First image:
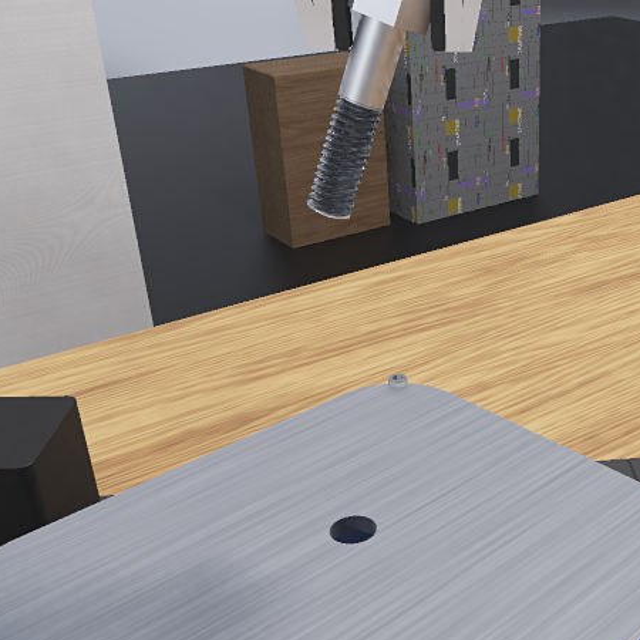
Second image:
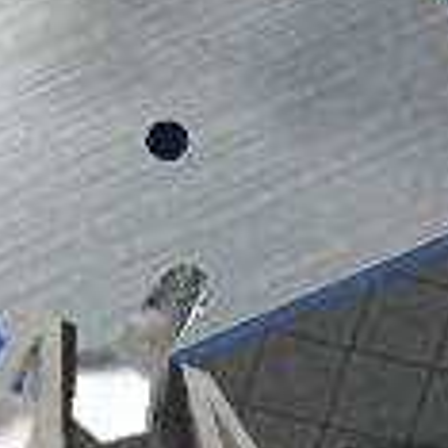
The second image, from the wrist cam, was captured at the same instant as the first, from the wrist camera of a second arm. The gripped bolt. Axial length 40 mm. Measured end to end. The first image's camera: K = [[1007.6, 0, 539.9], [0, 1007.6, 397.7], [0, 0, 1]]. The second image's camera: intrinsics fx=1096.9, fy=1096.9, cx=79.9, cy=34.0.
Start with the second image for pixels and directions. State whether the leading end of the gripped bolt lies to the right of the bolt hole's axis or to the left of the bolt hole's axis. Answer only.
left
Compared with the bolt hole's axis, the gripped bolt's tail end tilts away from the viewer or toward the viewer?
toward
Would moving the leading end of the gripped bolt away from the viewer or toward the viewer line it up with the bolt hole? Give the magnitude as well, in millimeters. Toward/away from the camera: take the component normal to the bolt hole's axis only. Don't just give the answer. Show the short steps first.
The second image: tip at (187,285), bolt hole at (167,140)
The first image: tip at (328,210), bolt hole at (353,529)
Let g be the gap along the axis, d the offset away from the second image's camera, and s the offset to the right in the second image
s ≈ -2.8 mm
In the second image it looks 23.4 mm out along the axis: 0.3 g + 0.95 d + 0.02 s = 23.4
In the first image it looks 55.6 mm out along the axis: 0.81 g + 0.53 d - 0.24 s = 55.6
Solving: g = 65.1 mm, d = 4.1 mm
So: 4.1 mm toward
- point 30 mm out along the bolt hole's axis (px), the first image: (340,400)
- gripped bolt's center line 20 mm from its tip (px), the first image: (361,100)
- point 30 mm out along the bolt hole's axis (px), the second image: (179,186)
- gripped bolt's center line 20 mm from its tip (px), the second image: (151,334)
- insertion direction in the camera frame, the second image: [0.00, -0.20, 0.98]
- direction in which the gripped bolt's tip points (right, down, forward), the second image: [0.35, -0.14, 0.93]
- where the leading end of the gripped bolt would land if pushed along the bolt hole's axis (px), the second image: (159,159)
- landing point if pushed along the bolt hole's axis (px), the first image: (356,515)
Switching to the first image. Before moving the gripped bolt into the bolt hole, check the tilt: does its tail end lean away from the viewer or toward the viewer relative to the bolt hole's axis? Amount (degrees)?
1° away
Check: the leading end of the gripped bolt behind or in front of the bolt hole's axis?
behind
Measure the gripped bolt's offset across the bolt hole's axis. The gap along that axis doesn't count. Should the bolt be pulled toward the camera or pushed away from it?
pulled
